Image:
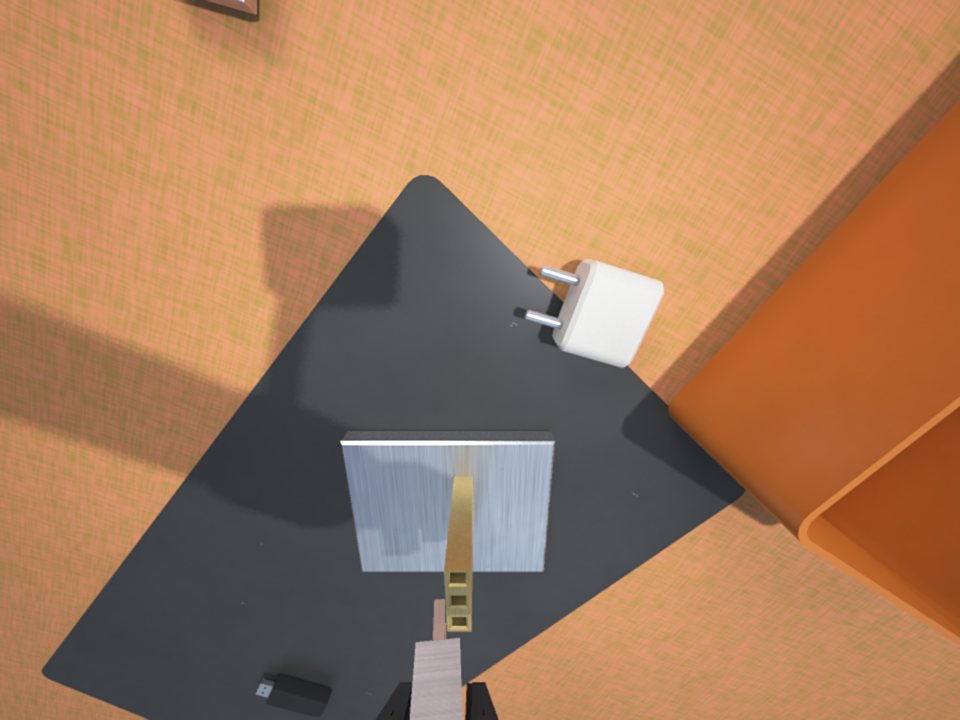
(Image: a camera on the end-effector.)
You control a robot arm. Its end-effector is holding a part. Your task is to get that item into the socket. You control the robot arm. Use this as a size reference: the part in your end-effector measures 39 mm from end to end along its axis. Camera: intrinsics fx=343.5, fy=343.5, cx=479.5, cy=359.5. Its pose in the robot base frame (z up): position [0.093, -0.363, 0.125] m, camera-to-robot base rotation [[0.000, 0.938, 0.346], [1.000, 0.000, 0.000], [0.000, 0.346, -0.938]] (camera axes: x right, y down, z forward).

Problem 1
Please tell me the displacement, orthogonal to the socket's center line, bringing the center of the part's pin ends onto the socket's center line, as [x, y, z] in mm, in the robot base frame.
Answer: [0.6, 5.6, 0.0]
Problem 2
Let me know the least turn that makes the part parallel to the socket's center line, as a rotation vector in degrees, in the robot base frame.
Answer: [5, 1, 0]
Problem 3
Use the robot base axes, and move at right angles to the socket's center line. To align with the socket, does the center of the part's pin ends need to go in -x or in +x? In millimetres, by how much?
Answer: 0.6 mm +x
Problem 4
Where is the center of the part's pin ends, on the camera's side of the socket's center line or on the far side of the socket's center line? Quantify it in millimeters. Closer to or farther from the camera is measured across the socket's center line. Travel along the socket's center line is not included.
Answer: 0.1 mm to the camera's side
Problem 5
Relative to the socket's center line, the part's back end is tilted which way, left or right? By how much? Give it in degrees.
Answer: 5.1° right
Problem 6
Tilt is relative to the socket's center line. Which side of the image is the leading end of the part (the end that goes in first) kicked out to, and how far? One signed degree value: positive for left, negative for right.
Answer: 5.1°
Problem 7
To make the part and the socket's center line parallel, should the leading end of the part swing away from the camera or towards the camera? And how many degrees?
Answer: 1.2° towards
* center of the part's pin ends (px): (441, 626)
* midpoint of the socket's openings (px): (458, 602)
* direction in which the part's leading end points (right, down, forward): [-0.09, -0.33, 0.94]
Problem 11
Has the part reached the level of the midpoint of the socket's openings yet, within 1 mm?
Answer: no
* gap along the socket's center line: 9.1 mm
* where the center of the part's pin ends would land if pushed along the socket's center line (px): (443, 601)
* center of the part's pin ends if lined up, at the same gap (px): (456, 627)
